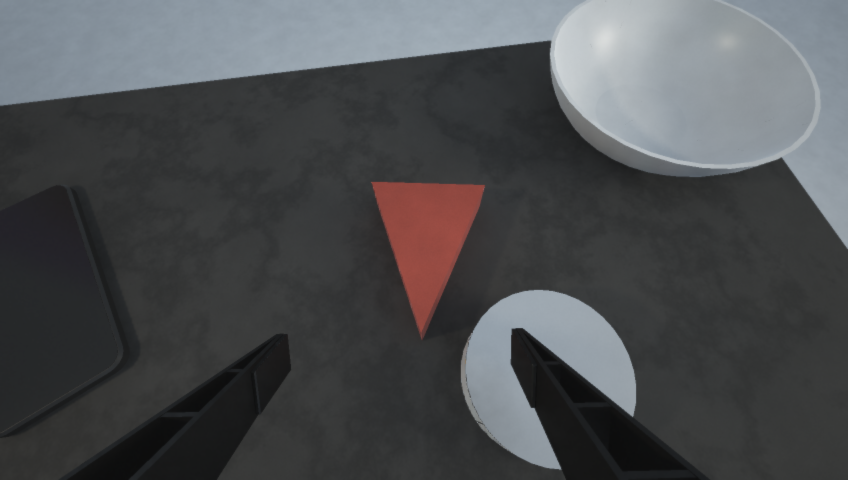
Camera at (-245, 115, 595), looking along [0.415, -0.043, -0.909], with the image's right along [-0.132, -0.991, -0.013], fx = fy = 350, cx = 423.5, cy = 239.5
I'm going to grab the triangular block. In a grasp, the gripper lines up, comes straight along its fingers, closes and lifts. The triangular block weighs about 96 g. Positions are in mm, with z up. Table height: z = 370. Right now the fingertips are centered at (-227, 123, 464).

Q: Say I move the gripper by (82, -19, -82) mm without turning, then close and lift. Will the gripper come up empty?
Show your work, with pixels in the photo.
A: Open fingertips: (365, 237) and (484, 234)
Their height above the table: 12 mm
Way in: clear.
The fingers overlap it by 25 mm from their tips.
Width at the pads: 55 mm
Once gripped, the pads press on it about 20° from head-on.
Weight: about 96 g
Center of mass: (426, 236)
The pads can hold that.
Answer: No.

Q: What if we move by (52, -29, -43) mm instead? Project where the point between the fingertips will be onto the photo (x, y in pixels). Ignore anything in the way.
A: (450, 252)

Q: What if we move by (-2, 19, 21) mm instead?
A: (333, 354)
